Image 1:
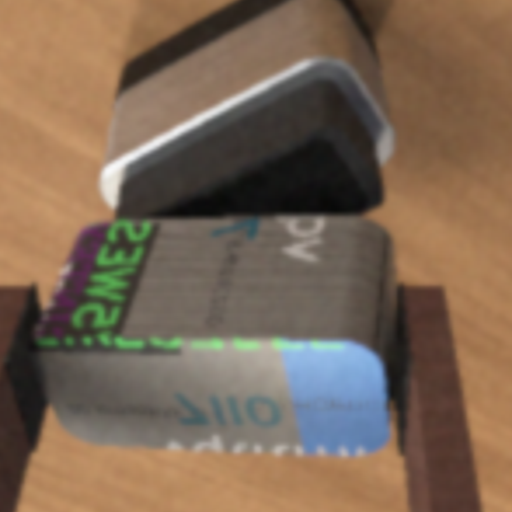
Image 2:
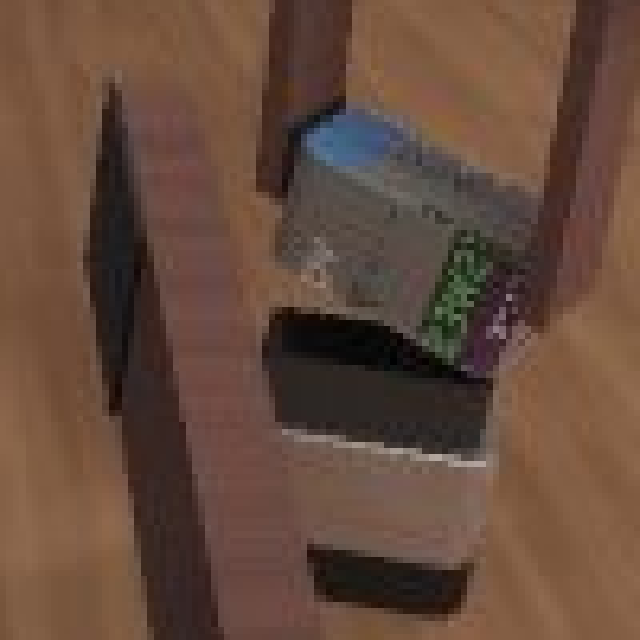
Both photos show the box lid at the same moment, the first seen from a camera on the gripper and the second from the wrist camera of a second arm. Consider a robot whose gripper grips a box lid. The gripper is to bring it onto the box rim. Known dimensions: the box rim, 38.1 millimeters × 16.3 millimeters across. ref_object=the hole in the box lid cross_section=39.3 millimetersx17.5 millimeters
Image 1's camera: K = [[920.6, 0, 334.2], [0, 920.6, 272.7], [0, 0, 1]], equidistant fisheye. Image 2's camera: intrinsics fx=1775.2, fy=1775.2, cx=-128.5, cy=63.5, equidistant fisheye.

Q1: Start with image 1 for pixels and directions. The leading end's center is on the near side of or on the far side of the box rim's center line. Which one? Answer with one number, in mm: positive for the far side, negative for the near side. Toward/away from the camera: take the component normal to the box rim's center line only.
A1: 2
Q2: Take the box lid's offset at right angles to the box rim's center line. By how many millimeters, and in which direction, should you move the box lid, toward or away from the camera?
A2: 2 mm toward the camera
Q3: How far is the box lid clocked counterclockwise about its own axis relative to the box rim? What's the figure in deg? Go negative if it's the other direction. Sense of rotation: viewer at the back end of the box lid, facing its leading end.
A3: -22
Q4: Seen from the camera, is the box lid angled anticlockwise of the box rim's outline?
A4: No
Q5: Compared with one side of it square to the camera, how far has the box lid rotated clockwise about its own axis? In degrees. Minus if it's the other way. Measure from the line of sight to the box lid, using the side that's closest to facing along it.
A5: -21
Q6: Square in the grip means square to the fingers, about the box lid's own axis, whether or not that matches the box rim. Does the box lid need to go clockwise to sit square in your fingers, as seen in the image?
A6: Yes
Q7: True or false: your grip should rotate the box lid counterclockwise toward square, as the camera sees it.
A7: False
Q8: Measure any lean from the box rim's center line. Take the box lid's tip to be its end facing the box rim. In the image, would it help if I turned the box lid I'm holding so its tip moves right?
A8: No
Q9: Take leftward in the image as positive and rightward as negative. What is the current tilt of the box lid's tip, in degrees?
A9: -10°
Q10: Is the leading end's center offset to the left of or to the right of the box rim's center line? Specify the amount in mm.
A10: 1 mm left
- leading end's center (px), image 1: (237, 277)
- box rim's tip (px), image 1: (245, 220)
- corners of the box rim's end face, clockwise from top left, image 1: (103, 238), (336, 119), (391, 202), (169, 305)
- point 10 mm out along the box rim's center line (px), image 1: (245, 268)
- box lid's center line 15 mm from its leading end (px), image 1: (215, 361)
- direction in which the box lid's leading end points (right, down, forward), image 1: [0.11, -0.69, 0.72]
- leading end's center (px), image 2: (401, 292)
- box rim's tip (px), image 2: (381, 346)
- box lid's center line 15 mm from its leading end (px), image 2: (429, 215)
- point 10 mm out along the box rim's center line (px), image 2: (390, 292)
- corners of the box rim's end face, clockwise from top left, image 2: (273, 304), (497, 340), (494, 390), (258, 352)
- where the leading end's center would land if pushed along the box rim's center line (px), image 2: (392, 345)
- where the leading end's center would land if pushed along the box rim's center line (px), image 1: (237, 229)
